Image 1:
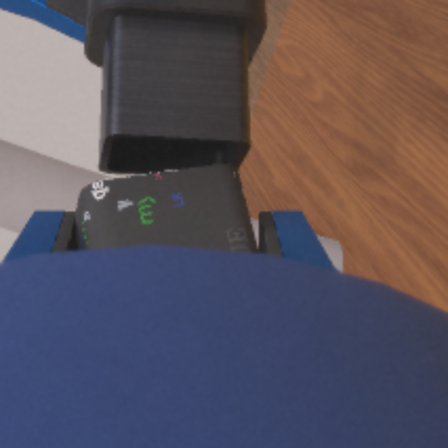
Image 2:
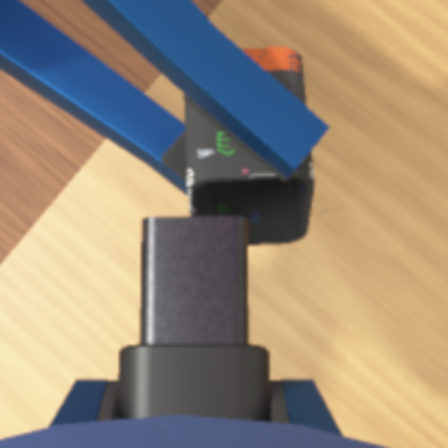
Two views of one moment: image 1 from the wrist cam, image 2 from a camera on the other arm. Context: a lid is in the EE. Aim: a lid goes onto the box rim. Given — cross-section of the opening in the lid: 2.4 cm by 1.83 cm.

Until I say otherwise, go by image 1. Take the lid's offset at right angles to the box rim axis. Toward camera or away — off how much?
9 mm away from the camera.
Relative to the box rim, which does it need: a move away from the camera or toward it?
toward
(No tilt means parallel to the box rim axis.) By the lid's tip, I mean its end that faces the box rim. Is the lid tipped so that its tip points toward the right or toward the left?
Its tip points toward the left.
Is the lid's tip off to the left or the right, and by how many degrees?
The left, 12.1°
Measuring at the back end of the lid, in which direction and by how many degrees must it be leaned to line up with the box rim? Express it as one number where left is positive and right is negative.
+12.1°
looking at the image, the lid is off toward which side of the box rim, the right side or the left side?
the left side
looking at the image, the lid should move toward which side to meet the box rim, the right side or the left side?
the right side
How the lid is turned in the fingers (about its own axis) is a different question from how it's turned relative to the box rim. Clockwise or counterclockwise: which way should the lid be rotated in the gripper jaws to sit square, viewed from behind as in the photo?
Counterclockwise
